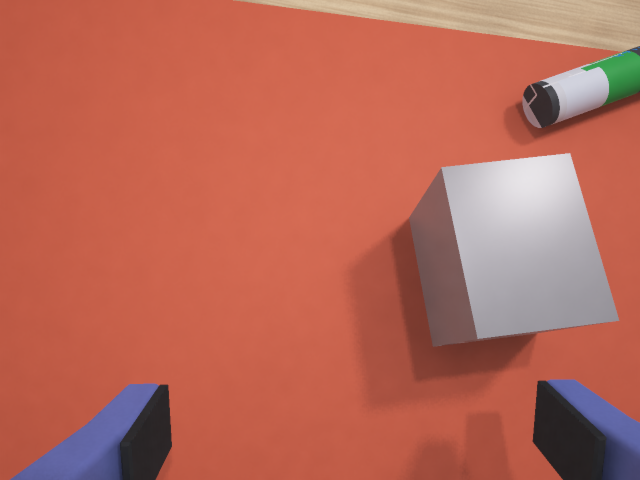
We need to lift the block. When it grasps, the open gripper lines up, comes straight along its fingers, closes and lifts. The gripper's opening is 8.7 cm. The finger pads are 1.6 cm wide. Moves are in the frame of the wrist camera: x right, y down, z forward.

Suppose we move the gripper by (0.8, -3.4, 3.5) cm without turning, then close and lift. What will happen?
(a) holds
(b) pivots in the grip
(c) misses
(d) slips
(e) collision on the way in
e

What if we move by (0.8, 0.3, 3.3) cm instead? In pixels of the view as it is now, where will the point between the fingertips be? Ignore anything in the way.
(371, 382)
